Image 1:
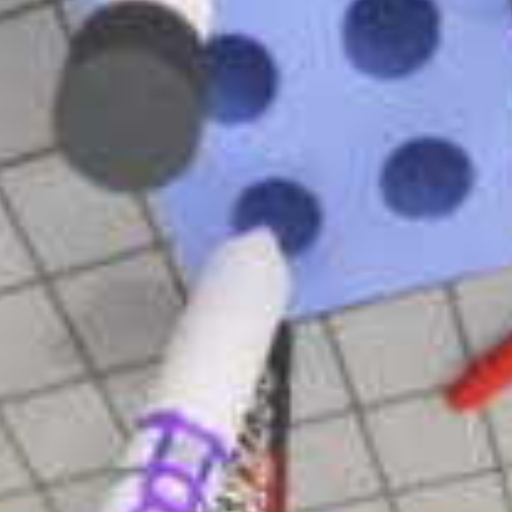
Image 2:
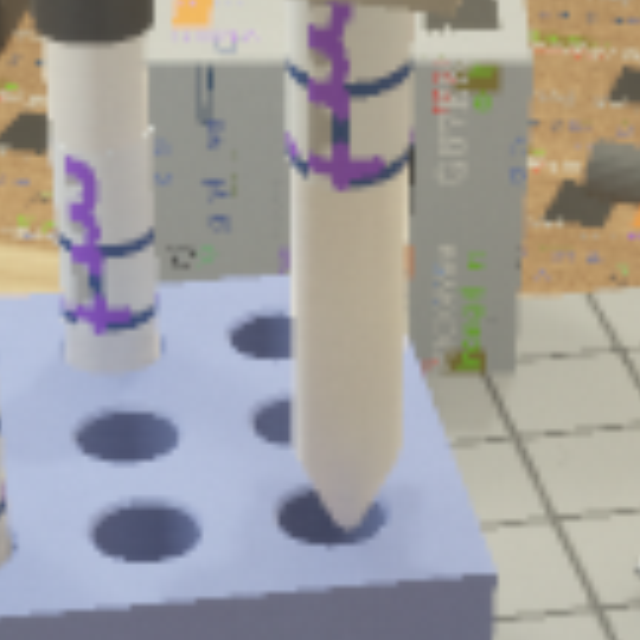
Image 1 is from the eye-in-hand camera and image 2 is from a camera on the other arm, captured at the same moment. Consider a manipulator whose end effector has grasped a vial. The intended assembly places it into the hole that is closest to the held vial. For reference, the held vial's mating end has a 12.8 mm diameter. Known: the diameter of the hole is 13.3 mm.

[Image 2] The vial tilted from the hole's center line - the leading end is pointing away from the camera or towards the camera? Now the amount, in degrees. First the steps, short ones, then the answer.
If it were straight, the vial would be seen about 58° from end-on
It's seen about 48° from end-on
Its back end leans 58 - 48 = 10° towards the camera, so its leading end points away from the camera
So: away, 10°
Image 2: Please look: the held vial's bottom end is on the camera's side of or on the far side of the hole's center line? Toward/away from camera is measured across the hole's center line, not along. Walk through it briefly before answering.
Image 2: leading end at (347, 519), hole at (331, 512)
Image 1: leading end at (263, 236), hole at (275, 222)
Let g be the gap along the axis, d the offset away from image 2's camera, and s the offset to the right in image 2
s ≈ 2.0 mm
In image 2 it looks -0.8 mm out along the axis: 0.85 g + 0.53 d = -0.8
In image 1 it looks -1.8 mm across the axis (right is positive): 0.98 d + 0.18 s = -1.8
Solving: g = 0.4 mm, d = -2.2 mm
So: camera's side
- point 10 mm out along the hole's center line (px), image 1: (273, 257)
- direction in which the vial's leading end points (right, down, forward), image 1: [0.25, -0.70, 0.67]
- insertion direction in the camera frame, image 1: [0.09, -0.70, 0.71]
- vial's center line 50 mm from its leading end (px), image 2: (349, 161)
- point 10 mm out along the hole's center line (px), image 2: (332, 440)
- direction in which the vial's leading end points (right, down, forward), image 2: [0.03, 0.63, 0.78]
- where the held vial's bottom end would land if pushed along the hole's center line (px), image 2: (347, 522)
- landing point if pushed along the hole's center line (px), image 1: (263, 234)
